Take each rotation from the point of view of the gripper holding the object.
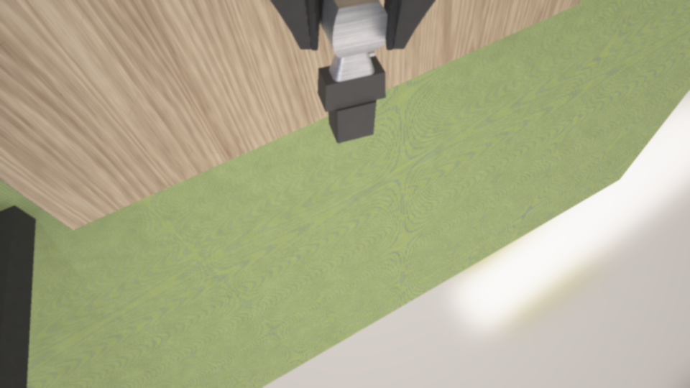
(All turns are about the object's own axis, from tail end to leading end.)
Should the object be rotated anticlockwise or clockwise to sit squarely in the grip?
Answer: Clockwise
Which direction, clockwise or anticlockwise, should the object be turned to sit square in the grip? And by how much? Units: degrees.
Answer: 18 degrees clockwise
